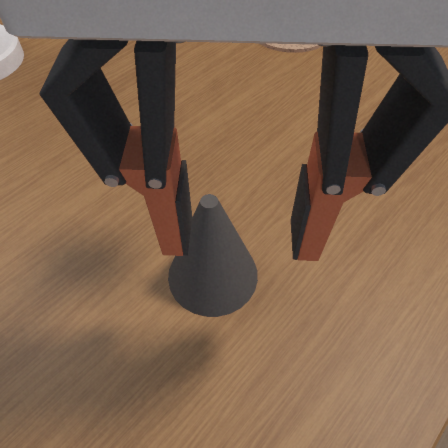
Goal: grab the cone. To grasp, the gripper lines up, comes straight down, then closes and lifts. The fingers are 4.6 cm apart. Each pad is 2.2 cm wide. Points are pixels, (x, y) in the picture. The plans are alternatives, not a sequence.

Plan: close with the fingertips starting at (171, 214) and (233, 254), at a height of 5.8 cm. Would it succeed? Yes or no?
Yes

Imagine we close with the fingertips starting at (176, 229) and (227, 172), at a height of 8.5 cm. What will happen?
The fingers miss it, and close on air.

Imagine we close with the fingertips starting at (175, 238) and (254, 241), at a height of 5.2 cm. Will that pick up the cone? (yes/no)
yes

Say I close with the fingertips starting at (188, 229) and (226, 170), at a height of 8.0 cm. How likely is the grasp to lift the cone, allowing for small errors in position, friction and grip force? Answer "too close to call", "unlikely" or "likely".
too close to call

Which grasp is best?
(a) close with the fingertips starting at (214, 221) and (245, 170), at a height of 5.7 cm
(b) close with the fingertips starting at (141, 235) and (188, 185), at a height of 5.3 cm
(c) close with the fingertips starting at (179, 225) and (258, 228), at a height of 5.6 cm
(c)
